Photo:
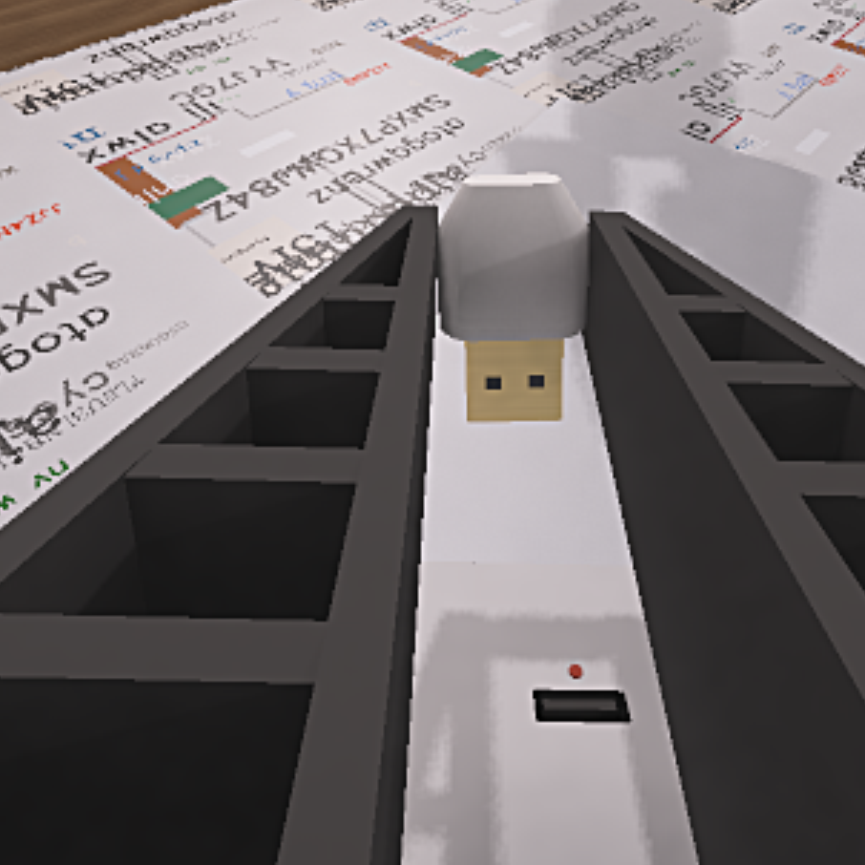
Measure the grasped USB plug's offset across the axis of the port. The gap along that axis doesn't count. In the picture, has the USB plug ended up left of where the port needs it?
Yes
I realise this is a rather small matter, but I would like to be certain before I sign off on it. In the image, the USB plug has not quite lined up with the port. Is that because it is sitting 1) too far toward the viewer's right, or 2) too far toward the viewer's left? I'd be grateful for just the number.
2
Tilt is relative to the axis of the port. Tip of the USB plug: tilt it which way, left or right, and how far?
3° to the left
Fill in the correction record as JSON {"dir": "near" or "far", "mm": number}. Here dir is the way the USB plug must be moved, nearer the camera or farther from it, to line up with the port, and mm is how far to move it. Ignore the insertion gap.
{"dir": "near", "mm": 7.6}
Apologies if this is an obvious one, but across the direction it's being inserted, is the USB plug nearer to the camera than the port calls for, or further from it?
further
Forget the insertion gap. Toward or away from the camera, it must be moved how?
Toward the camera
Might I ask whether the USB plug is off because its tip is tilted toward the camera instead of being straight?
No
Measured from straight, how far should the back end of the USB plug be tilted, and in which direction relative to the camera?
2°, away from the camera
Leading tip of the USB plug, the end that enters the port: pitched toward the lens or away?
Away
